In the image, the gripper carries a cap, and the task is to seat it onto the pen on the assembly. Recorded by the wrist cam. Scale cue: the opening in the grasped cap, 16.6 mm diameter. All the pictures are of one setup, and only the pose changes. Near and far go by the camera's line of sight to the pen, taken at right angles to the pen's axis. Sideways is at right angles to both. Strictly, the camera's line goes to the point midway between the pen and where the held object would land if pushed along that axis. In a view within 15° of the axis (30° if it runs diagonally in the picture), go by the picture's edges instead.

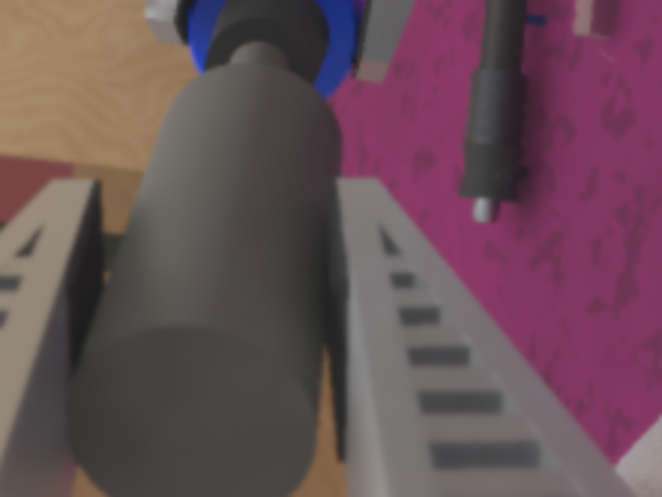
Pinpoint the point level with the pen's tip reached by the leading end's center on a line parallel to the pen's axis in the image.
(264, 103)

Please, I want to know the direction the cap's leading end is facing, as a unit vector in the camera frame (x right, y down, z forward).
[0.07, -0.41, 0.91]

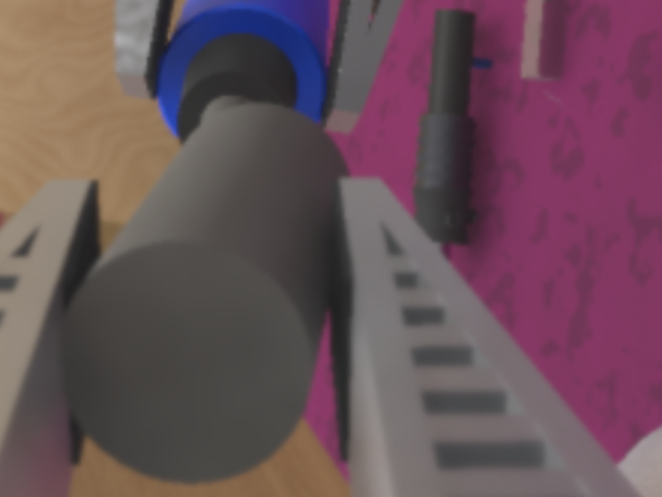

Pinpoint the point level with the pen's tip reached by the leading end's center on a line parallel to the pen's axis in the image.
(267, 155)

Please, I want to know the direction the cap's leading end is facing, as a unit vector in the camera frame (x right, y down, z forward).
[0.10, -0.18, 0.98]

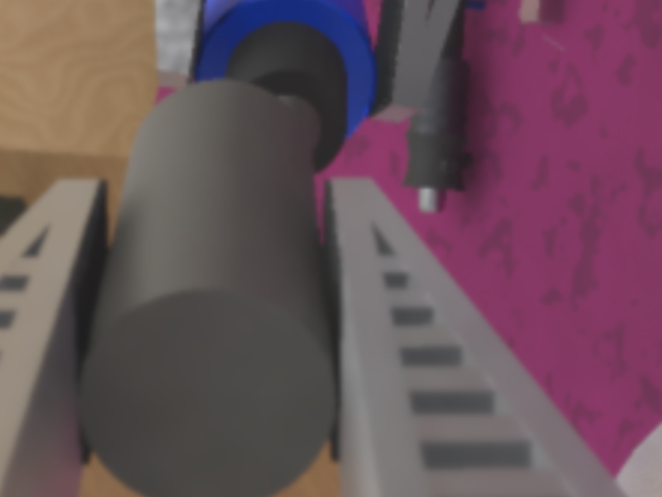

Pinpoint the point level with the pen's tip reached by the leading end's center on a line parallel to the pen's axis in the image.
(222, 163)

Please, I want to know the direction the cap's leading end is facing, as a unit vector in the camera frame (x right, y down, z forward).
[-0.03, -0.31, 0.95]

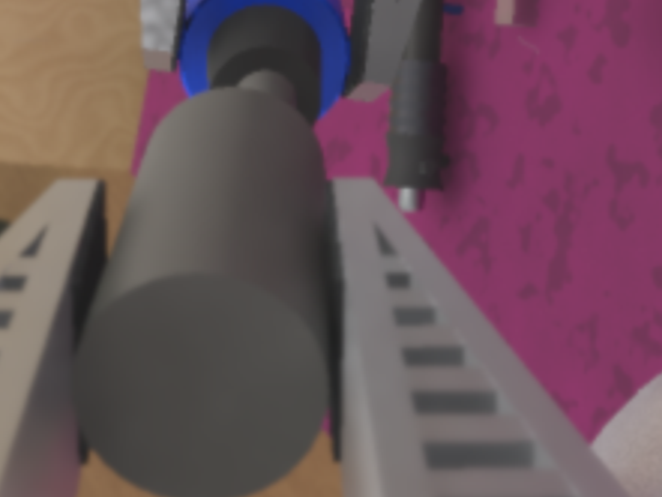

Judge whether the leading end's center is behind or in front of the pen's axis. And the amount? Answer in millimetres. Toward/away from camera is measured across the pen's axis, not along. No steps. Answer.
0.7 mm behind

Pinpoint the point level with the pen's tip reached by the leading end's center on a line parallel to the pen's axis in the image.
(236, 137)

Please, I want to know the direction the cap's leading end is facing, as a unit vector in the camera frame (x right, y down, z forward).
[0.01, -0.27, 0.96]

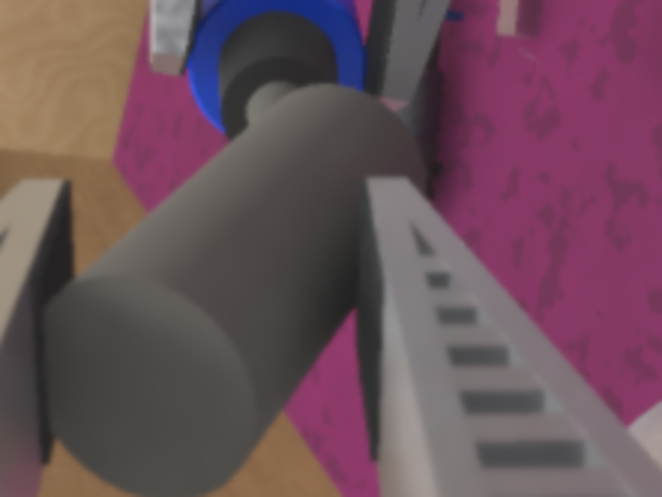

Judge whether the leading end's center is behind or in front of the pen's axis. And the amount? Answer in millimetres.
1.2 mm behind

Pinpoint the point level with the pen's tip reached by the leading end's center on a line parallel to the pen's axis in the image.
(335, 152)

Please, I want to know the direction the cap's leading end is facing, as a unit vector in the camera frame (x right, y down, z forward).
[0.35, -0.29, 0.89]

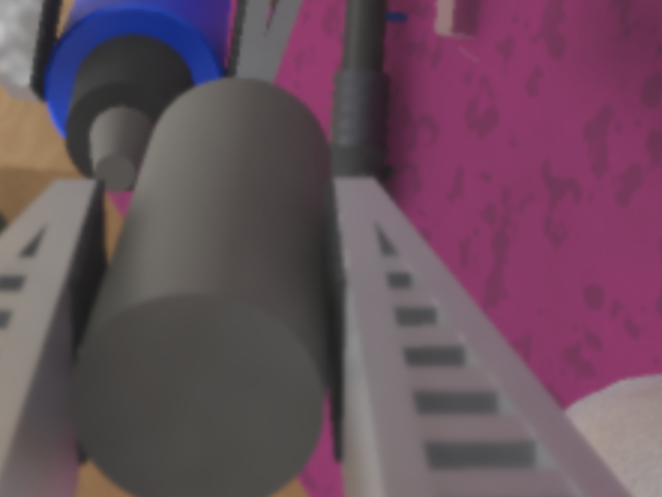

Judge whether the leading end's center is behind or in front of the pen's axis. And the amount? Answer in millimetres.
4.8 mm in front

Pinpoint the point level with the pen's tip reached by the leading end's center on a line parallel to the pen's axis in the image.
(240, 150)

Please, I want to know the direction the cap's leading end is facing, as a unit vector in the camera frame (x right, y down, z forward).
[0.03, -0.32, 0.95]

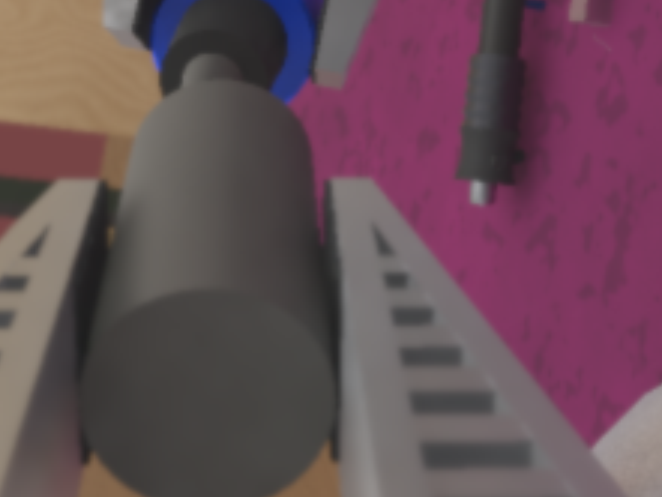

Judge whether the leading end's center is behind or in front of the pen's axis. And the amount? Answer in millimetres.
2.6 mm in front

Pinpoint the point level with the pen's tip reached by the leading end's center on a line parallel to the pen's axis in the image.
(243, 111)

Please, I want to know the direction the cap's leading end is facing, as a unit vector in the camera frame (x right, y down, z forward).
[-0.03, -0.31, 0.95]
